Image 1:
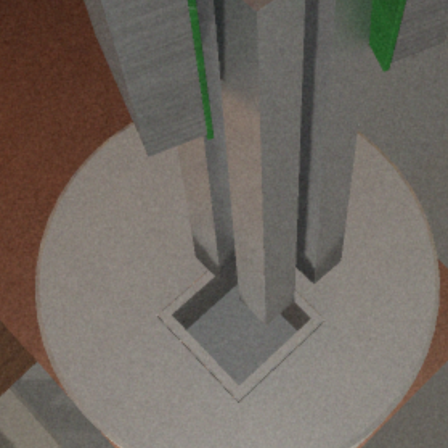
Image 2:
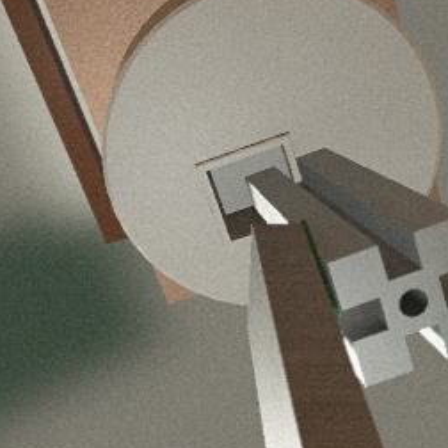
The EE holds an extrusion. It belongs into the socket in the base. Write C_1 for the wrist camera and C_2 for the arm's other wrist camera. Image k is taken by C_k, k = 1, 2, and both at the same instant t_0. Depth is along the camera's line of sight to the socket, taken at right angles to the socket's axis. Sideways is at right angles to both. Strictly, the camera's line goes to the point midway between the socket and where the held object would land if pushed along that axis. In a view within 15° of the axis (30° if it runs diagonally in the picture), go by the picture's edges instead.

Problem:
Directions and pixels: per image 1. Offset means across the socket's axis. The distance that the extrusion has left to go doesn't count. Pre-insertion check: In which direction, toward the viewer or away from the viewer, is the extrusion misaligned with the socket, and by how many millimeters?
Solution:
Away from the viewer, 7 mm
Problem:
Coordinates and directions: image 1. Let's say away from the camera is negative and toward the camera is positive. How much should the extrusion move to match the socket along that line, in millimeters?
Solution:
+7 mm
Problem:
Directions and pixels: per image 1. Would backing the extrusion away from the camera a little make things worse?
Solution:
Yes
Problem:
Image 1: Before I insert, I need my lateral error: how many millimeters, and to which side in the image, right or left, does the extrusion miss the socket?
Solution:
5 mm, right
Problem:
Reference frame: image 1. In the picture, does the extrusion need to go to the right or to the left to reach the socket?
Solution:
It needs to go to the left.
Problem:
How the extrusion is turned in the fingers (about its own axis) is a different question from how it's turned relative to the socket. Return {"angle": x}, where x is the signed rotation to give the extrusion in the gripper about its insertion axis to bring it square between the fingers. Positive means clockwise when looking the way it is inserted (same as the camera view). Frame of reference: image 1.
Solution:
{"angle": 20}
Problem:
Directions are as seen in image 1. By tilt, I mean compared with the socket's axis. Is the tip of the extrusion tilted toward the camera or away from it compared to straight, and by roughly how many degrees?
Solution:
Toward the camera, 10°
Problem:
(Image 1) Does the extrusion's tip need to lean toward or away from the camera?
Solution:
It needs to lean away from the camera.
